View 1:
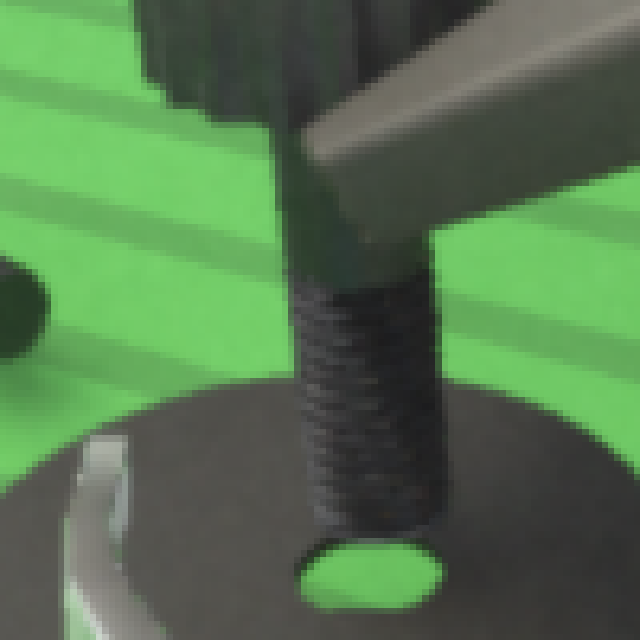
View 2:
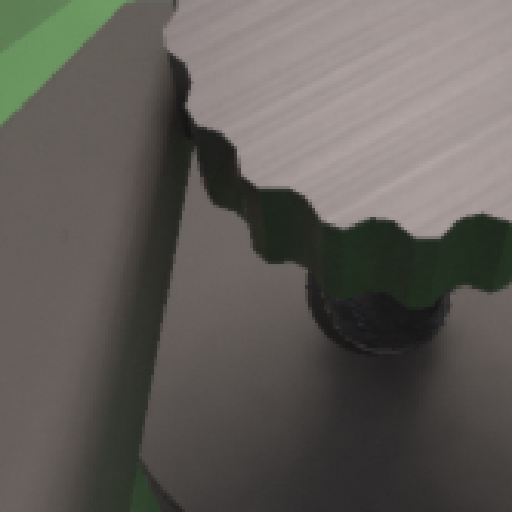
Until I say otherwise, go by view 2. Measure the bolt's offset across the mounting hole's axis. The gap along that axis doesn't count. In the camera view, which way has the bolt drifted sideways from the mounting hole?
To the right

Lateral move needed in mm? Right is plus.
-1.9 mm

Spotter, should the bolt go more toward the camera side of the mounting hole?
No
